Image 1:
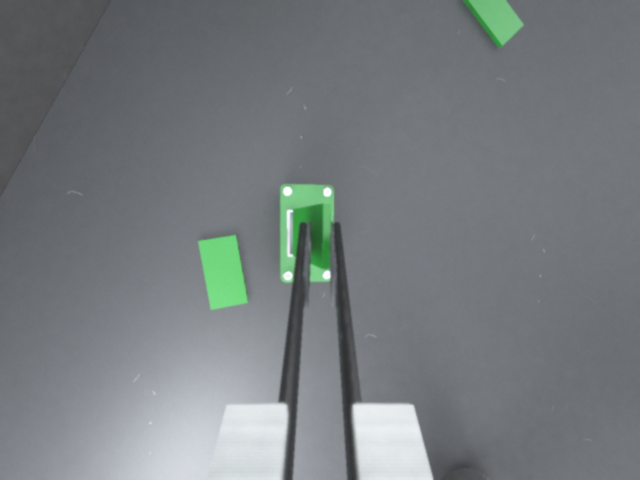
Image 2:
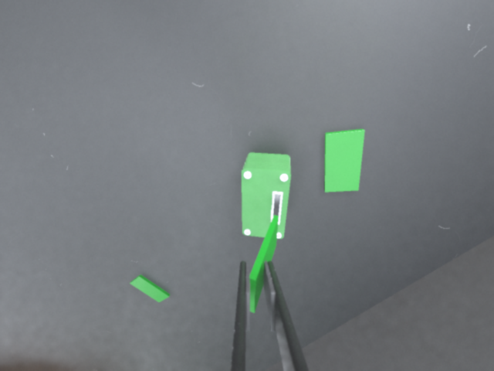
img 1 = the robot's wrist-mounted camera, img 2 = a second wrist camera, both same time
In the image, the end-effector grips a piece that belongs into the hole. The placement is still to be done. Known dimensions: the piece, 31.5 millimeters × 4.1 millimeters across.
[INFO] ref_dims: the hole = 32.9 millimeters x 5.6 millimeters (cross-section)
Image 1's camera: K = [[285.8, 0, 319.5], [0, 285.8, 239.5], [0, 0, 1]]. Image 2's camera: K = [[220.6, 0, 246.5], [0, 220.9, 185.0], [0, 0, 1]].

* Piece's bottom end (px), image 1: (295, 232)
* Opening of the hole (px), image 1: (293, 233)
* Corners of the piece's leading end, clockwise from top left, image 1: (292, 209), (298, 209), (298, 255), (292, 255)
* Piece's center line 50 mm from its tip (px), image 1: (319, 235)
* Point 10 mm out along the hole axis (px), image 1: (293, 233)
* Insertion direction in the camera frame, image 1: [-0.15, -0.04, 0.99]
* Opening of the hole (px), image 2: (276, 209)
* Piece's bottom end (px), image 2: (275, 230)
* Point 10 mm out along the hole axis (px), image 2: (276, 216)
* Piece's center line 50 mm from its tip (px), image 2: (256, 281)
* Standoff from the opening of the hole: 28.0 mm
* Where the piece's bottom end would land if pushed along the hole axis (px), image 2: (276, 210)
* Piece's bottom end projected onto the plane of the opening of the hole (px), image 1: (293, 232)

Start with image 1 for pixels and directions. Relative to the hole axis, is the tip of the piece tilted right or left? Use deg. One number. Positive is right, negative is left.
-11

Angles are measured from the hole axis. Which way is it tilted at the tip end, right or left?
left
